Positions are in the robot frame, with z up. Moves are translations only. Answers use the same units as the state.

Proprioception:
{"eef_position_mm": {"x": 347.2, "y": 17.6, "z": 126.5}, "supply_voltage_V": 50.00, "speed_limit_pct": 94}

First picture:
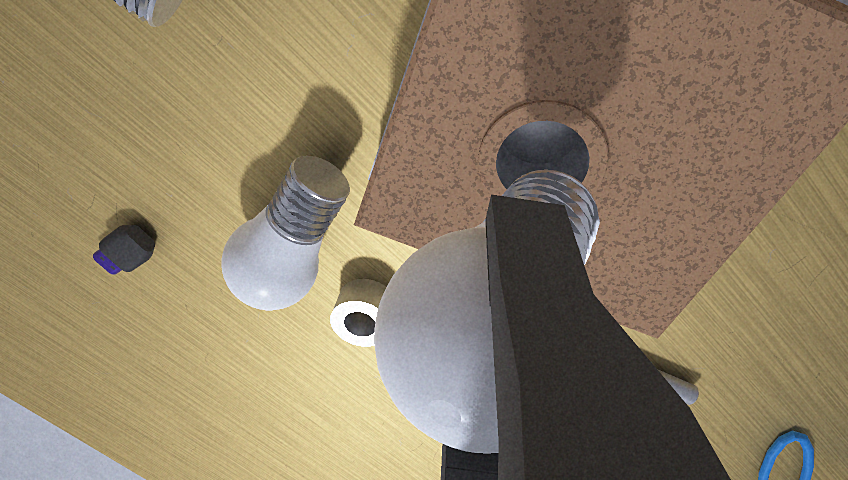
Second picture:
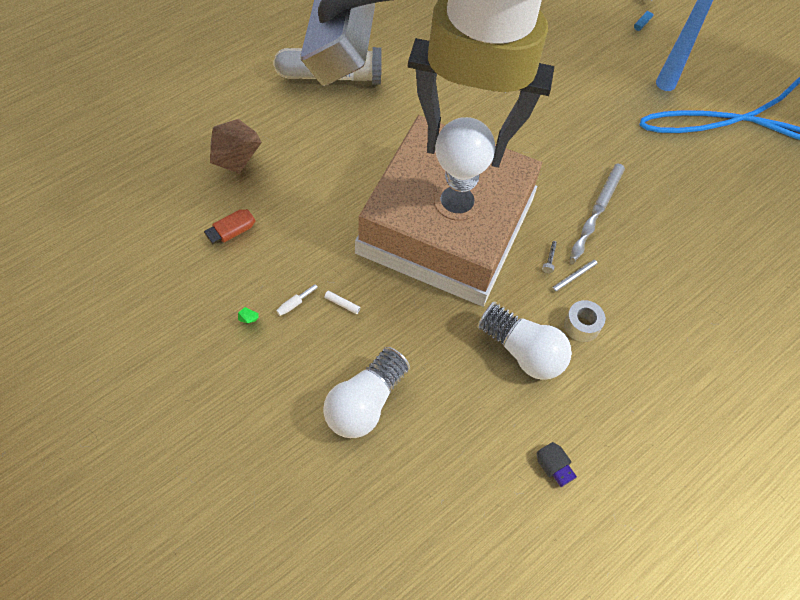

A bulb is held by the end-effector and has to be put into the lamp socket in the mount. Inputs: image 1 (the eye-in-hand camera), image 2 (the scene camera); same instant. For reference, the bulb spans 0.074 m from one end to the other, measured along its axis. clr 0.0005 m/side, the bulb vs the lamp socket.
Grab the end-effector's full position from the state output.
{"x": 347.2, "y": 17.6, "z": 126.5}
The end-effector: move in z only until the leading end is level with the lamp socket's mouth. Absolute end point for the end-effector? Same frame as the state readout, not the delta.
{"x": 347.2, "y": 17.6, "z": 99.3}
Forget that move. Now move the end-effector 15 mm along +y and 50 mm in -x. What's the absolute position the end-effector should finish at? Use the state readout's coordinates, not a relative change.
{"x": 297.2, "y": 32.6, "z": 126.5}
